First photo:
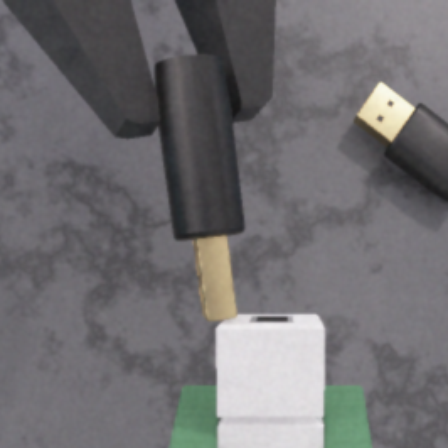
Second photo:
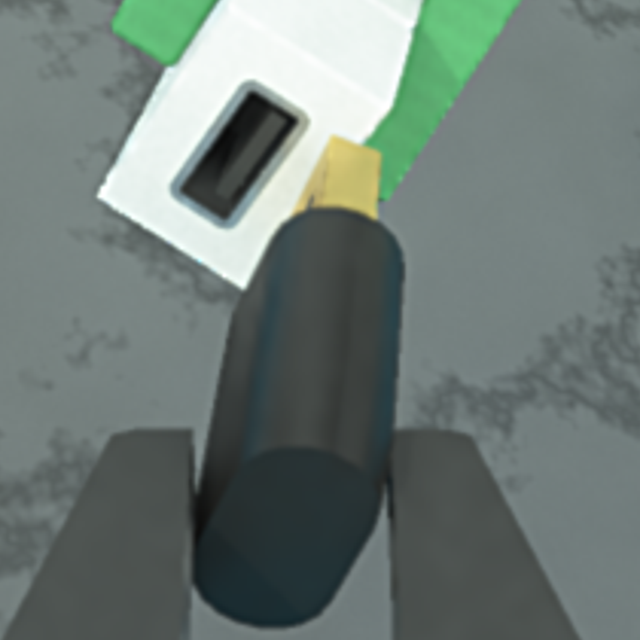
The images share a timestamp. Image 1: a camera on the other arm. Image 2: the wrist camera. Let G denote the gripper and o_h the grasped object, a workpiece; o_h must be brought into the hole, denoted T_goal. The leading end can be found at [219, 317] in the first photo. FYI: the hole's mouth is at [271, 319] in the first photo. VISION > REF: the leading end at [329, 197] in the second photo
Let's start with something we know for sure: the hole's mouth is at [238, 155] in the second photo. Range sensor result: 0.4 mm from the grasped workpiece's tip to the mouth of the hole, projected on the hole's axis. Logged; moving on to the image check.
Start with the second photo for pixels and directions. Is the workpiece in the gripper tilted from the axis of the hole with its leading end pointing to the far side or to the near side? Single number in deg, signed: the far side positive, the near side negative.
-1
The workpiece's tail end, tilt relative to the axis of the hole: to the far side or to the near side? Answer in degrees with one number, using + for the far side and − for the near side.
1
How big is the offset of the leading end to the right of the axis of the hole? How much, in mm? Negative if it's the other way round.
8
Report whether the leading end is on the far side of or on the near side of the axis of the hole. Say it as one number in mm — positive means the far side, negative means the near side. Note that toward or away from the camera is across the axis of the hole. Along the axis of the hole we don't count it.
0
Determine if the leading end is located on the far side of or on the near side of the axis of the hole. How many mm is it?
0 mm
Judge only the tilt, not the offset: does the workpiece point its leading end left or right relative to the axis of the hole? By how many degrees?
Left, 6°
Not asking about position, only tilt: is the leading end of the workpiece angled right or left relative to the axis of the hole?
Left
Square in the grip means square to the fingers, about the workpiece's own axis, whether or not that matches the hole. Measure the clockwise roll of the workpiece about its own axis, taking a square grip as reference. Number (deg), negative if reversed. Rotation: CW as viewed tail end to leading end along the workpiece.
22
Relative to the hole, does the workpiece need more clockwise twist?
Yes.
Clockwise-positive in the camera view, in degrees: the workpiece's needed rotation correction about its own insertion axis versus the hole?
9°
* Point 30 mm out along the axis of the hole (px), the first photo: [270, 113]
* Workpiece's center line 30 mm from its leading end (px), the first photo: [192, 109]
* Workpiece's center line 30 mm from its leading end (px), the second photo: [292, 474]
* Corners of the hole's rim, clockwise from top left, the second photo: [250, 86], [302, 119], [226, 222], [176, 191]
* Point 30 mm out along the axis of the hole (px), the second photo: [135, 397]
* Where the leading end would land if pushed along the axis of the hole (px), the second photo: [329, 194]
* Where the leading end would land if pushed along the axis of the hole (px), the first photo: [219, 320]
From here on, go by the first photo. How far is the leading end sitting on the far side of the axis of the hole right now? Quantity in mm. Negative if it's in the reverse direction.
-1
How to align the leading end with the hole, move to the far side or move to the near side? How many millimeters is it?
Far side, 1 mm
